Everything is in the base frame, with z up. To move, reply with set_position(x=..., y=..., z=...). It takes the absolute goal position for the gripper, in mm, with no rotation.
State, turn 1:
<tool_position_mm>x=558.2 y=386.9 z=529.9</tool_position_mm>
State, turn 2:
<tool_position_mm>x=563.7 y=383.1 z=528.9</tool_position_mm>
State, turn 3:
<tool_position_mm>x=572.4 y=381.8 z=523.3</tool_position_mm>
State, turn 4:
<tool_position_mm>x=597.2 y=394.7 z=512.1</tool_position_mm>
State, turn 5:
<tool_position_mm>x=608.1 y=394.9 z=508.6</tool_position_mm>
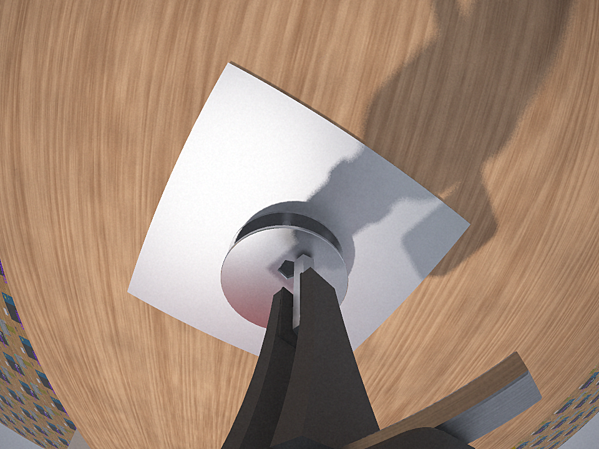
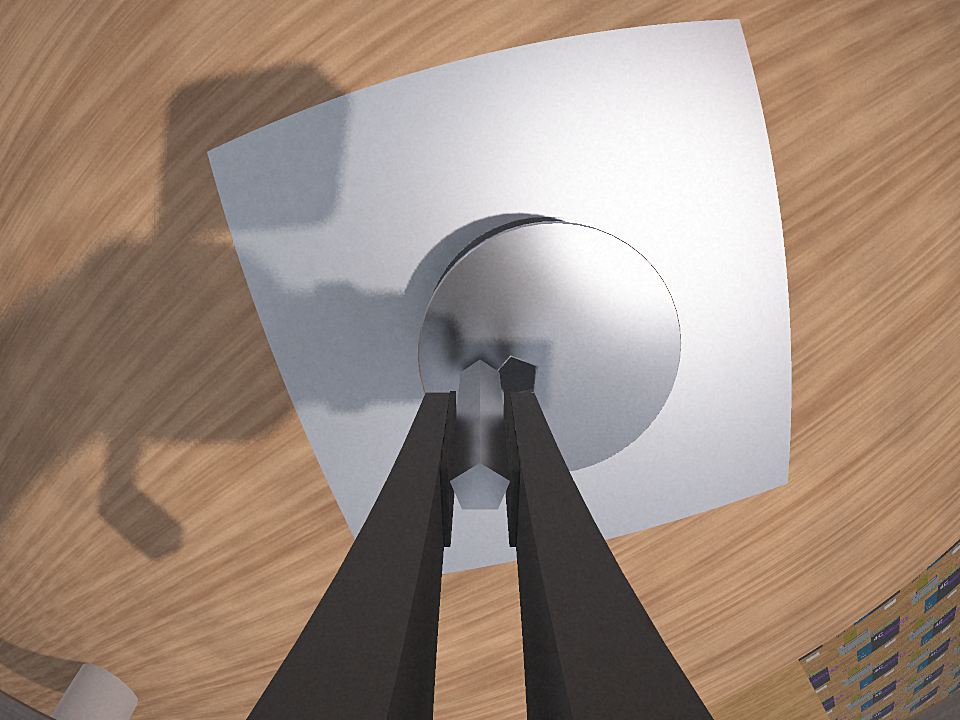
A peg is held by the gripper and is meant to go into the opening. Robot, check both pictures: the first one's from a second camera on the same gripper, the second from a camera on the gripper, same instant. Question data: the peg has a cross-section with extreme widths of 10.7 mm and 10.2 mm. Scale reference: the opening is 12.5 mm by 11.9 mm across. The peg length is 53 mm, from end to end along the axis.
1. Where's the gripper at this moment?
x=608.1 y=394.9 z=508.6
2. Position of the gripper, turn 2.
x=563.7 y=383.1 z=528.9
